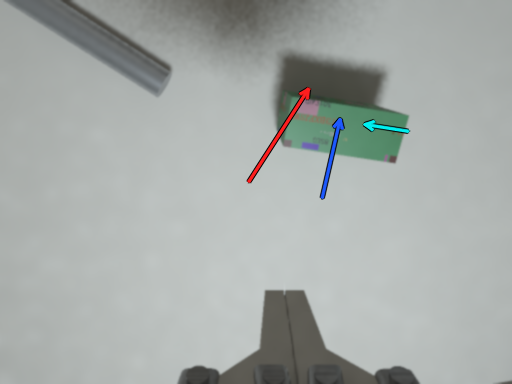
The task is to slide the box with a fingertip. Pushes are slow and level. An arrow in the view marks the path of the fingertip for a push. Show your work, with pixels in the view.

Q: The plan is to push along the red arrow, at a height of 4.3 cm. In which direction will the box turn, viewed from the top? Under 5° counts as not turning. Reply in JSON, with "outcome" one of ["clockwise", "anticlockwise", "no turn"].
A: Center of mass: (333, 123)
Path: (249, 181) to (308, 89)
Looking along the push, its line passes 3.0 cm left of the center of mass.
Pushing on the left turns it clockwise.
Answer: {"outcome": "clockwise"}
